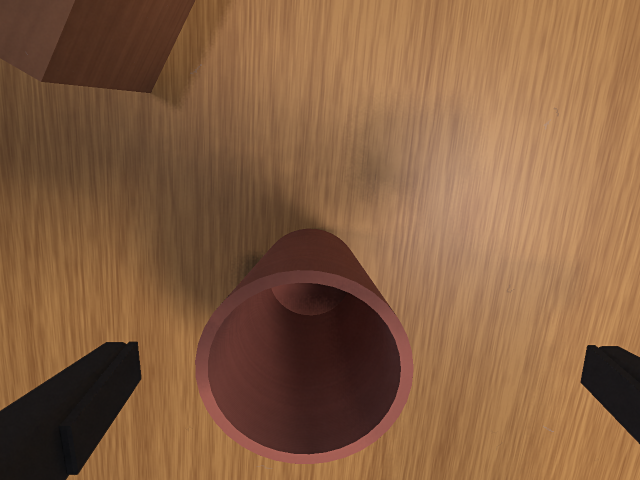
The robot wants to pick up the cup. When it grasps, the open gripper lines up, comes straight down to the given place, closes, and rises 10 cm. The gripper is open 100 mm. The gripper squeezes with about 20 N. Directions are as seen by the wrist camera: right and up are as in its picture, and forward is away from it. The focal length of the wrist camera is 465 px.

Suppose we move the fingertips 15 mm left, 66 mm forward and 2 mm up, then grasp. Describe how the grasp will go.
It's held firmly, and lifts cleanly.

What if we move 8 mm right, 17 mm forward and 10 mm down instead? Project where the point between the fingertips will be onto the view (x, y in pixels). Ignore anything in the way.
[386, 381]

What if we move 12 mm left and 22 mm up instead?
[307, 265]

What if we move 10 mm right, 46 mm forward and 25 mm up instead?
[381, 246]

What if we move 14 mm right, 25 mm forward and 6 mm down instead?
[403, 360]

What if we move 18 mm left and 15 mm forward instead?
[288, 346]

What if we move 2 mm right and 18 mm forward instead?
[362, 343]

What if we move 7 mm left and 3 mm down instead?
[329, 375]

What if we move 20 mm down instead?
[361, 451]
